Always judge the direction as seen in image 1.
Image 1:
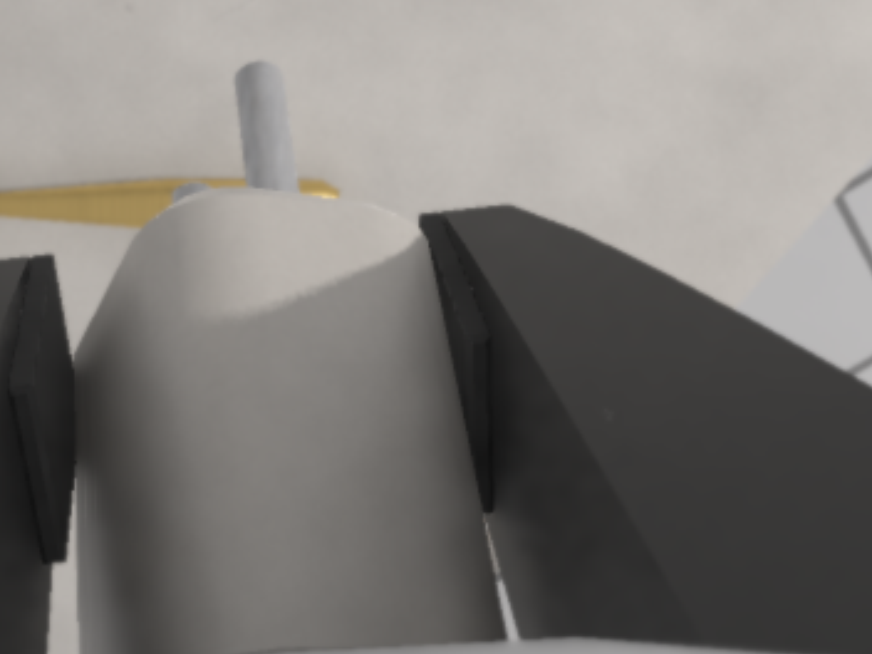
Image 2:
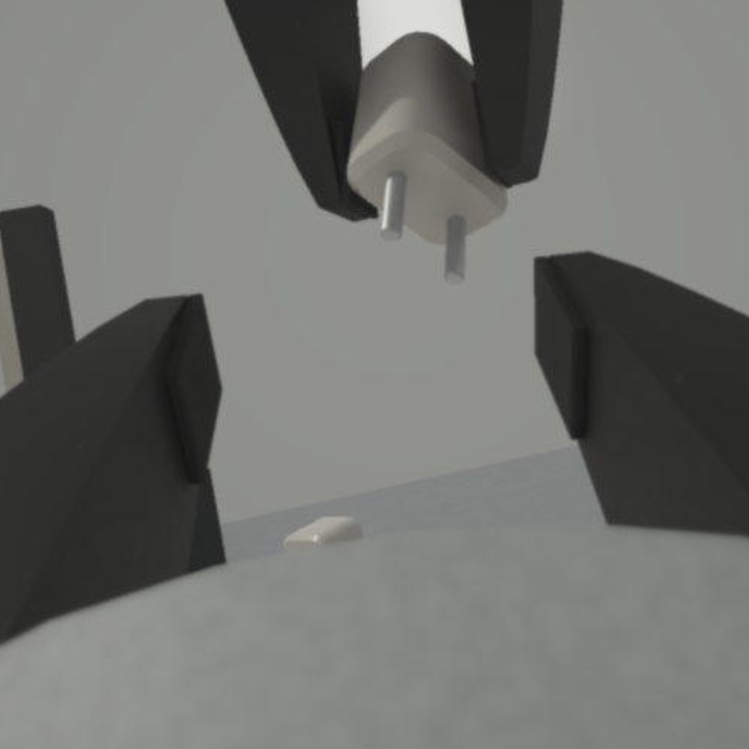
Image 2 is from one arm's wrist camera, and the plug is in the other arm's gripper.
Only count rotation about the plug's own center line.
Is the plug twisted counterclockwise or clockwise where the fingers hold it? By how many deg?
23° clockwise
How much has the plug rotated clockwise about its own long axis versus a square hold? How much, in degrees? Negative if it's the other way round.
23
